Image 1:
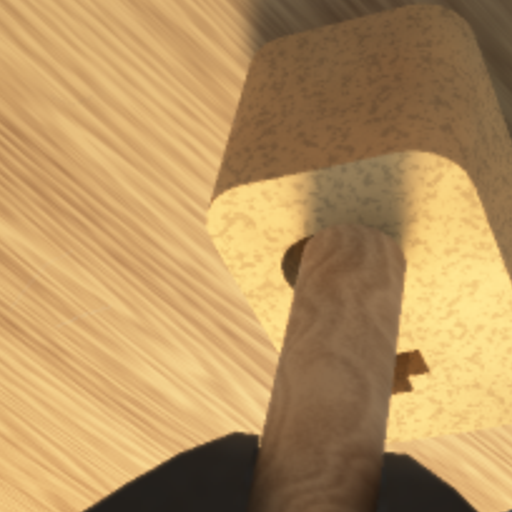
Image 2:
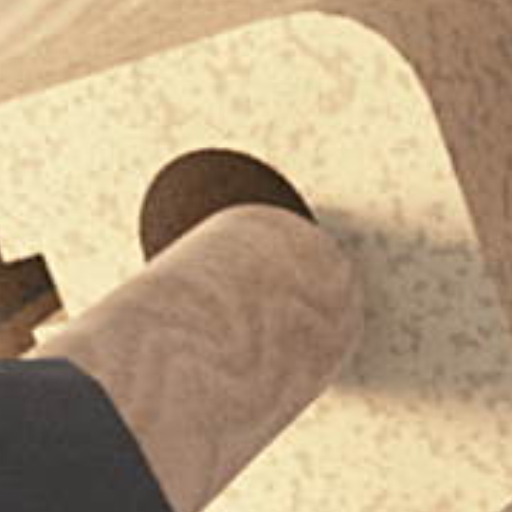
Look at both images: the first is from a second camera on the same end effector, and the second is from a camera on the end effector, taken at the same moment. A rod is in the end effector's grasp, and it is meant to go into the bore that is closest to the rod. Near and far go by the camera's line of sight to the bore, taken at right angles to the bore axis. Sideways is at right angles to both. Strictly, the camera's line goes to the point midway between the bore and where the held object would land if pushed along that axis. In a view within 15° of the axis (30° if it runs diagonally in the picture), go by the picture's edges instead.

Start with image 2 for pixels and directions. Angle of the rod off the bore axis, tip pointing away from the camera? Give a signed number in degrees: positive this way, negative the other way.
2

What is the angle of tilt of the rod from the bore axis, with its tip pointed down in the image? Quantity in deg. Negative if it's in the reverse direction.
0

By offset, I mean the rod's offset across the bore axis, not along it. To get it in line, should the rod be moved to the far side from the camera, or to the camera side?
To the far side from the camera, 0.7 mm.

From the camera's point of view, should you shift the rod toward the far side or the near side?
The far side
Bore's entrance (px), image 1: (332, 270)
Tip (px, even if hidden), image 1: (355, 255)
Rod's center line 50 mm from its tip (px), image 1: (319, 463)
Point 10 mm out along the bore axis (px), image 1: (327, 308)
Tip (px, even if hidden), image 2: (275, 295)
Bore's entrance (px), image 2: (228, 245)
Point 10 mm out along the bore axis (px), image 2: (181, 282)
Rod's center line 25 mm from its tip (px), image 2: (160, 393)
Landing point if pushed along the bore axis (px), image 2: (277, 293)
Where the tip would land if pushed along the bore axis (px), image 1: (355, 254)

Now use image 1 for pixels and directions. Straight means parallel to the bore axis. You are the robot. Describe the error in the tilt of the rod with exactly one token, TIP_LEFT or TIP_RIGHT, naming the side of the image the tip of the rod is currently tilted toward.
TIP_RIGHT

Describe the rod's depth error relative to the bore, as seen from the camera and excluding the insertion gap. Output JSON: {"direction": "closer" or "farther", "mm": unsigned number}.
{"direction": "closer", "mm": 5.5}
